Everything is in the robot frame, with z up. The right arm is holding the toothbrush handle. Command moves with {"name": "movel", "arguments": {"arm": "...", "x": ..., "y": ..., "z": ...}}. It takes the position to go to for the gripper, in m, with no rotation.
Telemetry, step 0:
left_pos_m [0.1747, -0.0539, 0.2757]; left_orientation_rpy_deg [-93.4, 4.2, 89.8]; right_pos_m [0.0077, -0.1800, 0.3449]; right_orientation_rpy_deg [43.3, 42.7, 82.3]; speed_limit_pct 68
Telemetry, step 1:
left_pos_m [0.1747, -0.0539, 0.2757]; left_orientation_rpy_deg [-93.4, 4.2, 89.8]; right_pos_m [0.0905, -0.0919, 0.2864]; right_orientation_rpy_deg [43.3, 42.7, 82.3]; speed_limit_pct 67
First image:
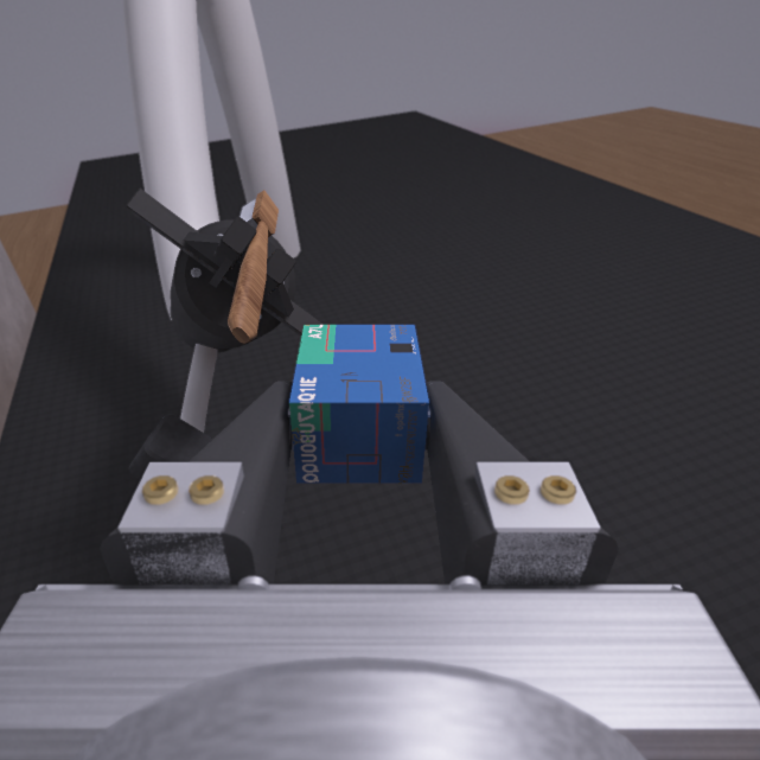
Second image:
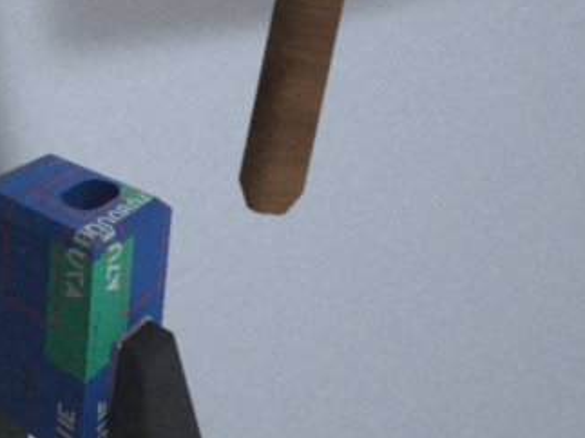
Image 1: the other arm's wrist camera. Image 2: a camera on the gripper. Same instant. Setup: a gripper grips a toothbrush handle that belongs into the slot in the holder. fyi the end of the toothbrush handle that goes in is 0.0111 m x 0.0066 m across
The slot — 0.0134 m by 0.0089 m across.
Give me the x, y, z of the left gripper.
[0.1747, -0.0539, 0.2757]
